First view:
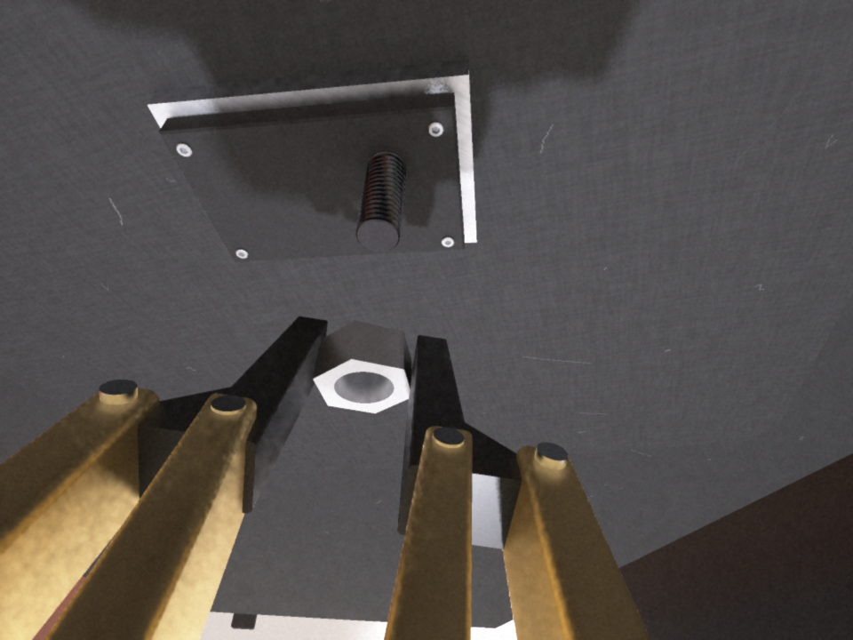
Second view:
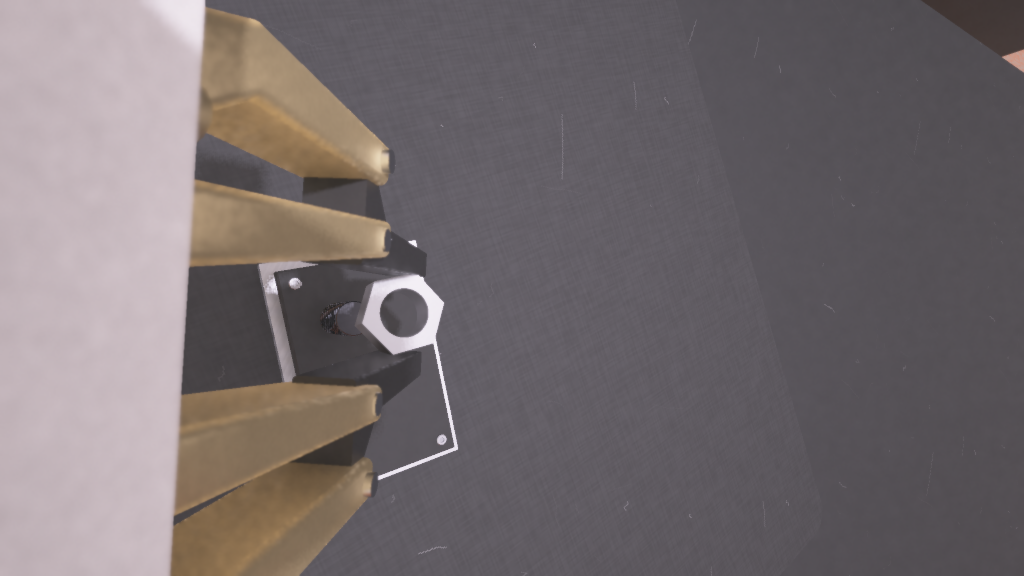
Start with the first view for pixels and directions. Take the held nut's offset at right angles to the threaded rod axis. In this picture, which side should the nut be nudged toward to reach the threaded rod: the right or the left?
It should be nudged toward the left.
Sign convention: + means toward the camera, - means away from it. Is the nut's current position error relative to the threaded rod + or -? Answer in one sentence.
The error is -.
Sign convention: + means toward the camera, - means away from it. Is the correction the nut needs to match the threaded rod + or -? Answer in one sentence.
The correction is +.
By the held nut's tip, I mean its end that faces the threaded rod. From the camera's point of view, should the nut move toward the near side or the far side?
Toward the near side.
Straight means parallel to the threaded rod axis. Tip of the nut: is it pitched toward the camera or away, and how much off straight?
Away, 2°
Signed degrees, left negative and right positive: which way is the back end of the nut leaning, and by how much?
+4°
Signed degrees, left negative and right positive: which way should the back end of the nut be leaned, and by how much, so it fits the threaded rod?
-4°
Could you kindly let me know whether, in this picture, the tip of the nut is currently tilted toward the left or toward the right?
The tip is tilted toward the left.
